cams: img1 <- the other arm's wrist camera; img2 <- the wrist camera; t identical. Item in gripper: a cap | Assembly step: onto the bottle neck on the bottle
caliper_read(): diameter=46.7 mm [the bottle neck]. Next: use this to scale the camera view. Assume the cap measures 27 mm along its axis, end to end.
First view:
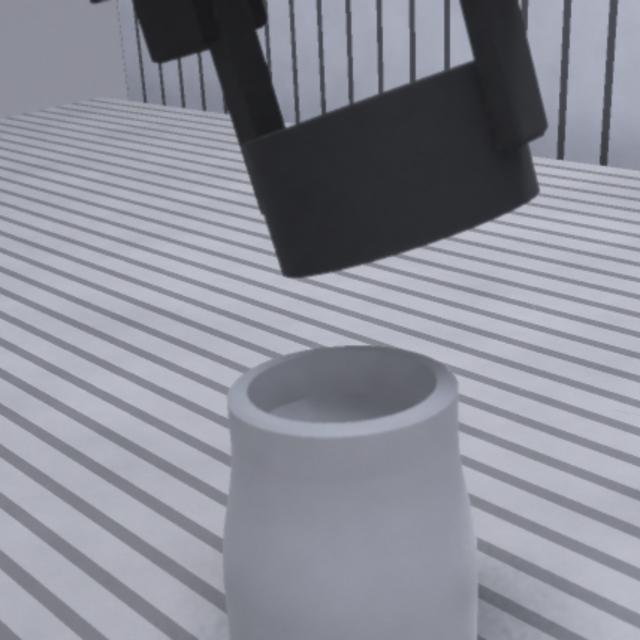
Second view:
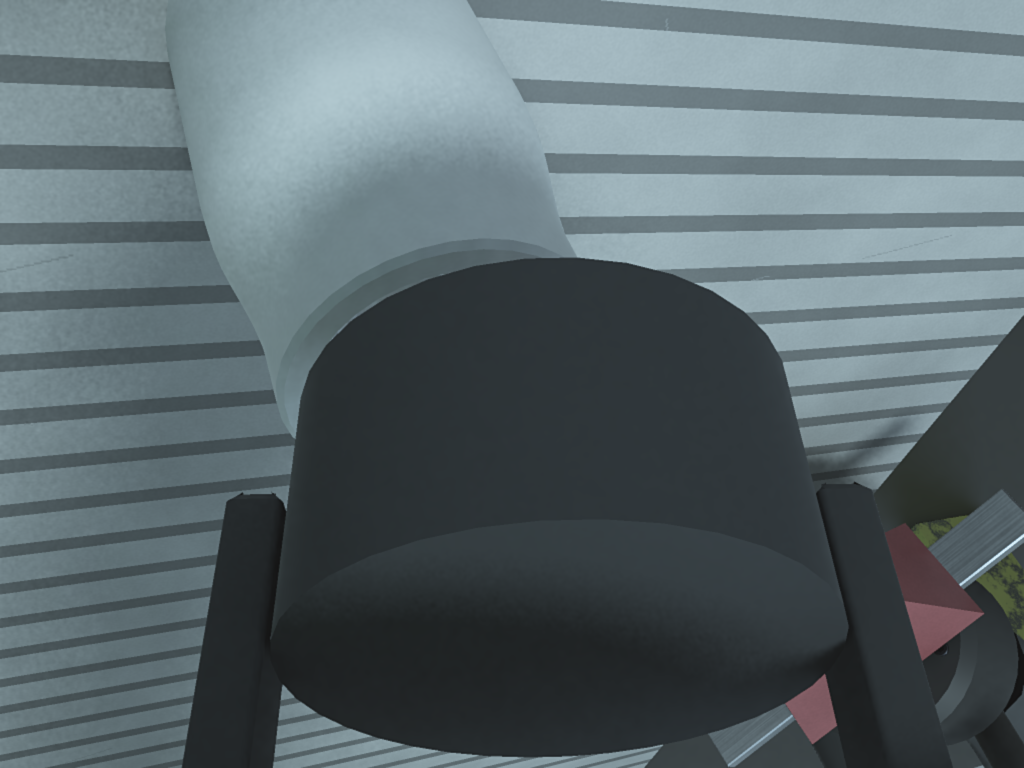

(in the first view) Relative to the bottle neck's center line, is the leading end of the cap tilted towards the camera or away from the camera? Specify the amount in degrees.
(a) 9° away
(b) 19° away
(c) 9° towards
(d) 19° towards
c
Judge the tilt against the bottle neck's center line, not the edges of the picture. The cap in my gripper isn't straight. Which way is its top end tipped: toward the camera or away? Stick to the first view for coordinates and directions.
Away from the camera.
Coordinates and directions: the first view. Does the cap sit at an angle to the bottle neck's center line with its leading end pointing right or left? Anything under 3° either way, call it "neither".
Right
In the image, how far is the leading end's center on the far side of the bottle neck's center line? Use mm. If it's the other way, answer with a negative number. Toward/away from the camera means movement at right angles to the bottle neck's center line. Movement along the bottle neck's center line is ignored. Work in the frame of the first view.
13.5
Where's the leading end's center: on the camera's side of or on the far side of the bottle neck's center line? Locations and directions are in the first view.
Far side
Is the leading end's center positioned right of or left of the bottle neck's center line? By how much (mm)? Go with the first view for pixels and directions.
Right, 14.1 mm
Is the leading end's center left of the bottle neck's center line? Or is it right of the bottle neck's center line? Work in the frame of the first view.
Right
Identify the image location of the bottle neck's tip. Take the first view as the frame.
(340, 384)
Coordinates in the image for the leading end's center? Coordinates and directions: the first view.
(407, 233)
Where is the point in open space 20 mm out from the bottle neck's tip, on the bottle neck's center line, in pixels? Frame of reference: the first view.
(336, 289)
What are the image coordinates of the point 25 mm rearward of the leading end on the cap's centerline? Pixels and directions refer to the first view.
(372, 108)
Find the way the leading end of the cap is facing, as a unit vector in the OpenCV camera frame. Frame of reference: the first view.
[0.33, 0.90, 0.28]
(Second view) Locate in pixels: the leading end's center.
(543, 428)
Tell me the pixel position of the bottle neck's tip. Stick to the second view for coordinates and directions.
(447, 373)
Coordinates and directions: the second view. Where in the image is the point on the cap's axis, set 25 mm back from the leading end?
(556, 644)
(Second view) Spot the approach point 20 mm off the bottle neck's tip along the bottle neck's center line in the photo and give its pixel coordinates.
(491, 488)
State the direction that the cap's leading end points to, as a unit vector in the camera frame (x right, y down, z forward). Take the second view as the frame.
[-0.02, -0.79, 0.61]
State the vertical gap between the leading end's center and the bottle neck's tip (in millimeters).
26.3 mm
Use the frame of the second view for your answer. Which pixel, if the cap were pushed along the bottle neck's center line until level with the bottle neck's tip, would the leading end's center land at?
(472, 267)
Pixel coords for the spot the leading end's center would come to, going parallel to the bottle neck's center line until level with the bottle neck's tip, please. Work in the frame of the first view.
(409, 357)
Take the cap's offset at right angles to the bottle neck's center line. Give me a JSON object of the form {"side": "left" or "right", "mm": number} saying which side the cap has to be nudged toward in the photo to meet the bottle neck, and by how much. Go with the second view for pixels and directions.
{"side": "left", "mm": 8.3}
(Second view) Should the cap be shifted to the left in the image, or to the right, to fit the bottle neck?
It should be shifted to the left.
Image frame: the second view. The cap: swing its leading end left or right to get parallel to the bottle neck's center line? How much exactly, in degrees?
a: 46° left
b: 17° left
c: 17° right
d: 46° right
b
